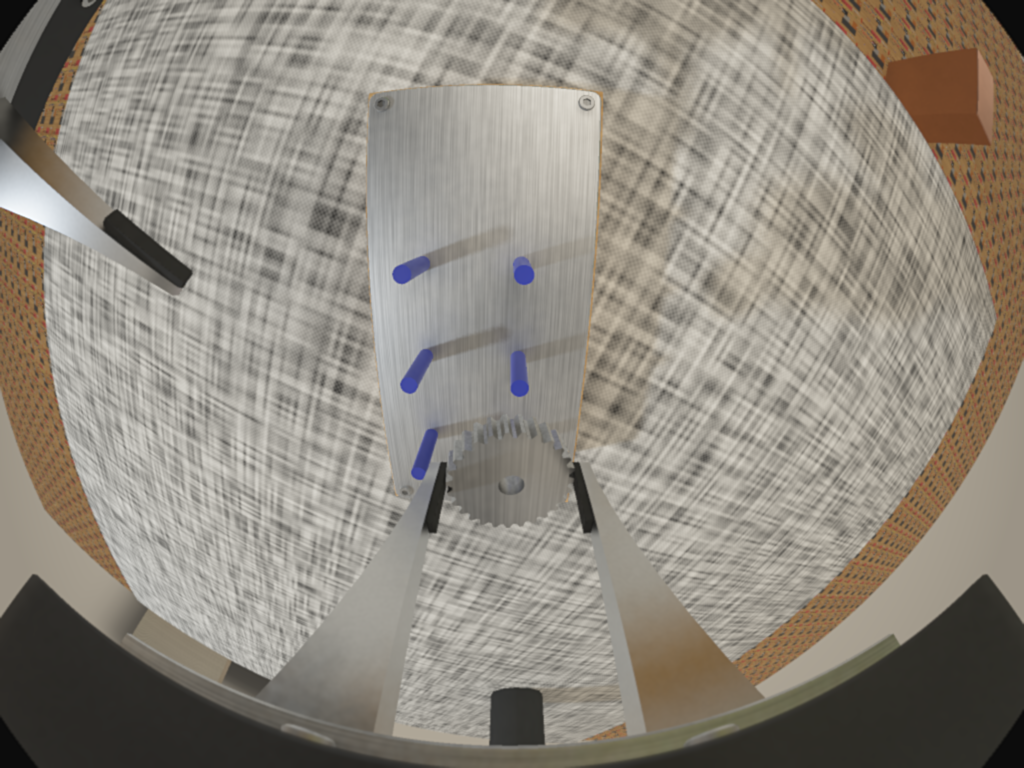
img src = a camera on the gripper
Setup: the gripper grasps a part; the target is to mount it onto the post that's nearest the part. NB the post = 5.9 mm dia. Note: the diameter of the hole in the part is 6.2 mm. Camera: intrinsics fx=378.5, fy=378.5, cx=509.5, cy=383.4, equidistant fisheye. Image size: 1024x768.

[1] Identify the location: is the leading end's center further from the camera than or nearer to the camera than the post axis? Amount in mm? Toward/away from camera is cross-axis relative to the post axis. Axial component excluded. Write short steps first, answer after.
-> Leading end at [508, 465], post at [519, 388]
Gap along the axis ≈ 30.6 mm
Pushed straight on, it lands at [508, 408]
Its miss has a component of 19.4 px further from the camera
Scale that way ≈ 2.82 px/mm
Offset = 19.4 / 2.82 = 6.9 mm
Answer: 6.9 mm further
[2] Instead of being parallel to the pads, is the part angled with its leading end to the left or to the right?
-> left
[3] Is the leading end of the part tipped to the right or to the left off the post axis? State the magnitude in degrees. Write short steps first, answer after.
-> Leading end at [508, 465]
10 mm back along its center line: [512, 492]
If it were straight, that would be at [508, 491]
The difference has a component of 4.4 px to the right
At about 4.36 px/mm, that's 4.4 / 4.36 = 1.0 mm
Its tail end leans asin(1.0 / 10) = 6° that way, so its leading end points to the left
Answer: 6° left
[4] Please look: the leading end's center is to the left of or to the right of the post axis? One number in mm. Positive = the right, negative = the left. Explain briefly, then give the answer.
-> Leading end at [508, 465], post at [519, 388]
Gap along the axis ≈ 30.6 mm
Pushed straight on, it lands at [508, 408]
Its miss has a component of 11.5 px to the left
Scale that way ≈ 3.15 px/mm
Offset = 11.5 / 3.15 = 3.7 mm
Answer: -3.7
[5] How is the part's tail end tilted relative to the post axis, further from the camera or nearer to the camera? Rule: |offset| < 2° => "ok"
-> further
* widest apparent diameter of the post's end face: 19 px
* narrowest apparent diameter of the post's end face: 17 px
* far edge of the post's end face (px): [519, 396]
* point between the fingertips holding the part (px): [509, 468]
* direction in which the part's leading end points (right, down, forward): [-0.10, -0.46, 0.88]
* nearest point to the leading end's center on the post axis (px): [522, 442]
